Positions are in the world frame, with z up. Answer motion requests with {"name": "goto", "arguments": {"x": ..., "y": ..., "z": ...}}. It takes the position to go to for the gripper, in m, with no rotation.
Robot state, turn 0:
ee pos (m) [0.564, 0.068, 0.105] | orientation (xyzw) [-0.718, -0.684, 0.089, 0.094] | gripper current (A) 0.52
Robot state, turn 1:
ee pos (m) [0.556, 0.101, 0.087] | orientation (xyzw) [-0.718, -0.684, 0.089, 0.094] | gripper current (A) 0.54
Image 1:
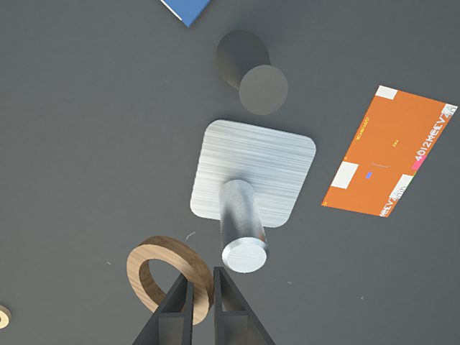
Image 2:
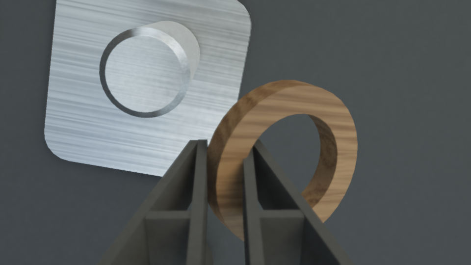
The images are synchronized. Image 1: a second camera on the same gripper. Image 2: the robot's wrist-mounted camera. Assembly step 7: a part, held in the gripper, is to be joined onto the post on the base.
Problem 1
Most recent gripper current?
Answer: 0.54 A

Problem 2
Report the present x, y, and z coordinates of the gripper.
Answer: [0.556, 0.101, 0.087]

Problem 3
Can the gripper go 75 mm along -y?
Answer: {"name": "goto", "arguments": {"x": 0.556, "y": 0.026, "z": 0.087}}
